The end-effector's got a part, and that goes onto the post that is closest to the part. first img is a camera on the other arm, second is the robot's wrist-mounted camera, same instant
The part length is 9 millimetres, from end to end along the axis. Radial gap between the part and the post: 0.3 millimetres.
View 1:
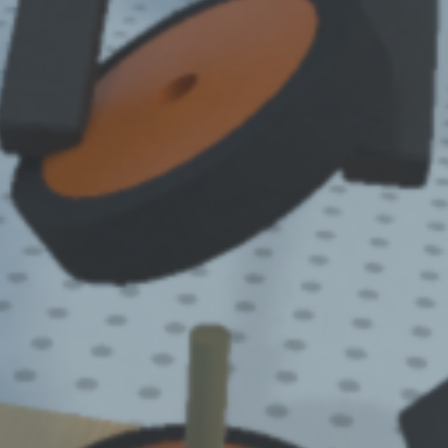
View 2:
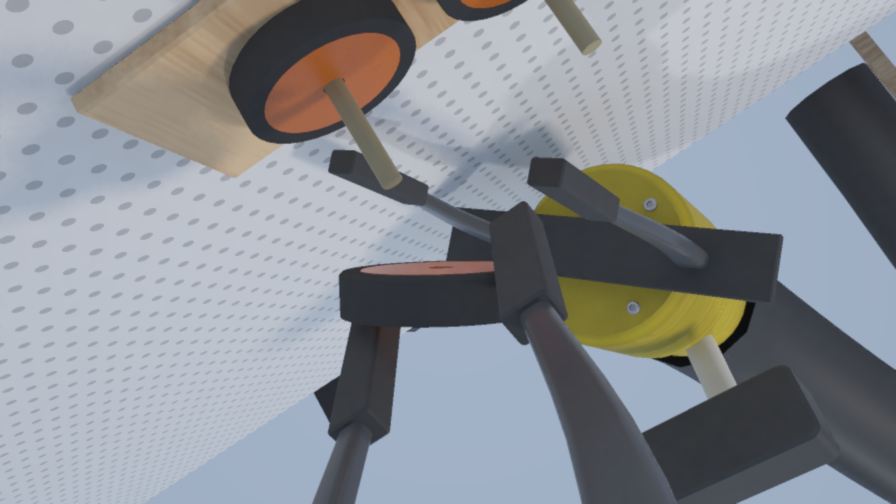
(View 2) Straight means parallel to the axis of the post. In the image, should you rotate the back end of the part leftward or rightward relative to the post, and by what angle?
Rightward, 29°
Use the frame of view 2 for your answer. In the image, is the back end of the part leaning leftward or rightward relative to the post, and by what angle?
Leftward, 29°
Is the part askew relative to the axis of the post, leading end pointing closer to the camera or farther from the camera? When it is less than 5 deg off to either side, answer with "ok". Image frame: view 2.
closer
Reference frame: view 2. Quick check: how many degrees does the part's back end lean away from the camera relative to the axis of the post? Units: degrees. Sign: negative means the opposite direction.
+18
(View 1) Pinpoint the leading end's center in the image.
(221, 154)
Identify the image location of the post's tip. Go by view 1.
(210, 333)
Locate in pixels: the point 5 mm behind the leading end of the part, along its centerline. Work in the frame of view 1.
(196, 119)
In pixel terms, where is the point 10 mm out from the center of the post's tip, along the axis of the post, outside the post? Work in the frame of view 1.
(214, 255)
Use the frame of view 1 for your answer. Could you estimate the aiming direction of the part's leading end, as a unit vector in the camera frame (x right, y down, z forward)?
[0.52, 0.63, 0.58]
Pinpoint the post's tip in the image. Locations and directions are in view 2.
(392, 183)
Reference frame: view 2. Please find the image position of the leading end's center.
(441, 267)
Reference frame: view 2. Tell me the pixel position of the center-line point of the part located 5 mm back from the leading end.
(441, 291)
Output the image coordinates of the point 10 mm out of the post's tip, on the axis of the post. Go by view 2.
(416, 221)
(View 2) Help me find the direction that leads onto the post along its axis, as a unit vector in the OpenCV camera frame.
[-0.51, -0.83, 0.23]
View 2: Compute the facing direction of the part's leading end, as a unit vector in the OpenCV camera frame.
[-0.03, -1.00, -0.06]
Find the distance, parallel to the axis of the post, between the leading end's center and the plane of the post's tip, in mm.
21.4 mm
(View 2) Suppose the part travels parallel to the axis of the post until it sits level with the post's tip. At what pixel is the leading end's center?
(389, 182)
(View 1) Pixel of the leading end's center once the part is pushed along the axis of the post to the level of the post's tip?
(211, 327)
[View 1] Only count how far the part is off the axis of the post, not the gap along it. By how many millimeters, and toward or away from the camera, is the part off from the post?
1.5 mm away from the camera.
